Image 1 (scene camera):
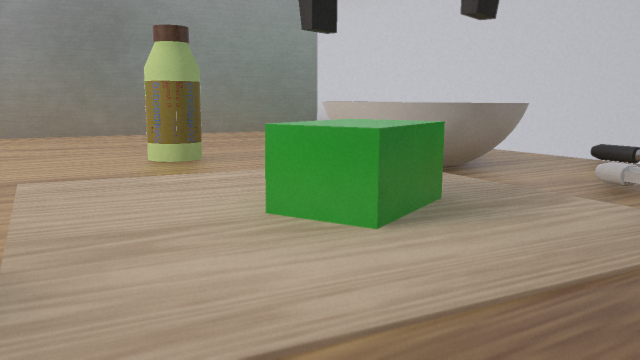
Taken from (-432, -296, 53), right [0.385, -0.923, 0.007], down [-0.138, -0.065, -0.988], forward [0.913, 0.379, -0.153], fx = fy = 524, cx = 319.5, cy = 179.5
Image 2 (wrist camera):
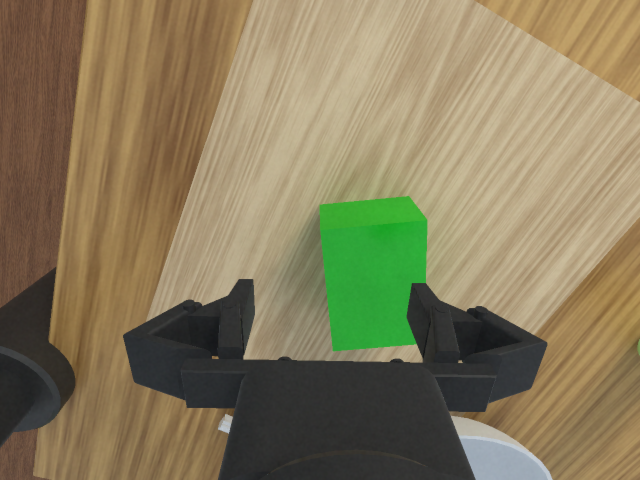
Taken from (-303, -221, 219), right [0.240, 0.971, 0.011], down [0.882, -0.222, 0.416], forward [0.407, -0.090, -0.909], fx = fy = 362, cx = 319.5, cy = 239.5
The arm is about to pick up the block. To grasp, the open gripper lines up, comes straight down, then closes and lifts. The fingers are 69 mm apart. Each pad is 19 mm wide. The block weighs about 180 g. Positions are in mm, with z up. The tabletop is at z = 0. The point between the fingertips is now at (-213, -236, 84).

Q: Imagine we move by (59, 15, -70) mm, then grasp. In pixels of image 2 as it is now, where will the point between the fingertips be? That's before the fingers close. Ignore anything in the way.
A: (368, 307)

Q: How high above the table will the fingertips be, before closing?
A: 14 mm

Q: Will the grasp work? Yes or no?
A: Yes

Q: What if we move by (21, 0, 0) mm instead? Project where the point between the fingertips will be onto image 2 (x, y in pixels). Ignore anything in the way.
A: (342, 335)

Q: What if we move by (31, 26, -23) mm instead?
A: (391, 311)

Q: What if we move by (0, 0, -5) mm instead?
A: (331, 292)

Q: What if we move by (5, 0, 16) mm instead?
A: (336, 331)
